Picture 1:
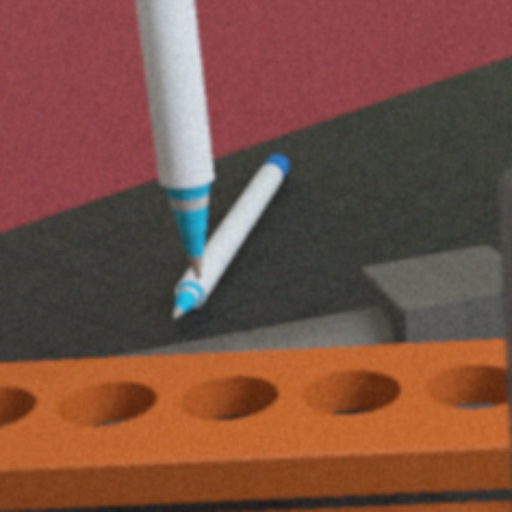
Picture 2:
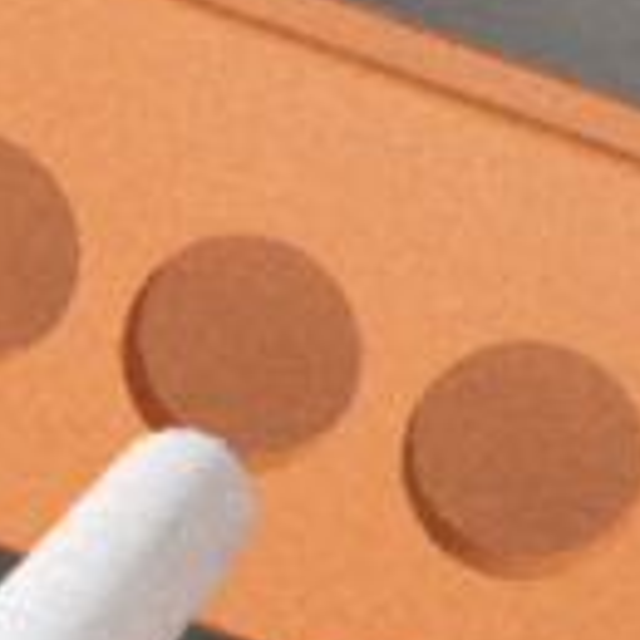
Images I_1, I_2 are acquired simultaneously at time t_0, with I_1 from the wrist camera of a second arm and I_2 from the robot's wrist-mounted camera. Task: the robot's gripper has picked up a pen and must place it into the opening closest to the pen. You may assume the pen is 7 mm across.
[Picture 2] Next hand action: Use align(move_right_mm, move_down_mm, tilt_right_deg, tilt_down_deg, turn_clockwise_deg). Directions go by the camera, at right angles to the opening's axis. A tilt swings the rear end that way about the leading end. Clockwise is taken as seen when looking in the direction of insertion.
align(-2.0, -1.6, 0, 0, 0)
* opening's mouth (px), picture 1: (229, 397)
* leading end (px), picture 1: (198, 278)
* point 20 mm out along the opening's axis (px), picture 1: (213, 263)
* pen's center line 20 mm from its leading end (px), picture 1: (181, 134)
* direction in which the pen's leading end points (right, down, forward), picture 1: [0.06, 0.91, 0.40]
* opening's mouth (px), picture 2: (240, 355)
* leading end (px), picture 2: (225, 445)
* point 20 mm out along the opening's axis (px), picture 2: (181, 421)
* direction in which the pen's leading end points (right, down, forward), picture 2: [0.23, -0.28, 0.93]
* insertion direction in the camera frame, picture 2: [0.23, -0.28, 0.93]
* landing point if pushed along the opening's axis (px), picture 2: (273, 385)
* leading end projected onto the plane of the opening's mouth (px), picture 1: (213, 395)
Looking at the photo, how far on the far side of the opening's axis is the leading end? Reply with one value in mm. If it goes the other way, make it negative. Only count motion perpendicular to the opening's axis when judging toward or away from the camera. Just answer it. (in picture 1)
+1.3
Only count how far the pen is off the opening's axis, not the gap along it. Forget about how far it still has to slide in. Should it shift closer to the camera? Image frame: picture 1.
Yes
